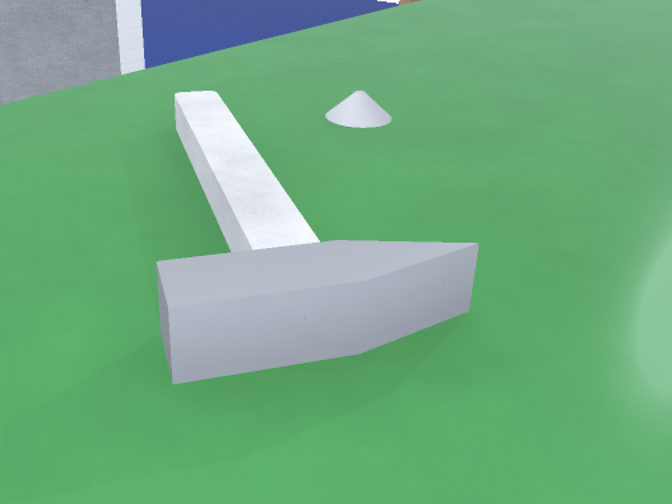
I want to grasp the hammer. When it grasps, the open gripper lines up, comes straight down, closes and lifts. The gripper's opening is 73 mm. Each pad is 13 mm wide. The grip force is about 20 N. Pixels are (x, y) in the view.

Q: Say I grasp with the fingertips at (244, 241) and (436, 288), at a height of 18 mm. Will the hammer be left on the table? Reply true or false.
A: true
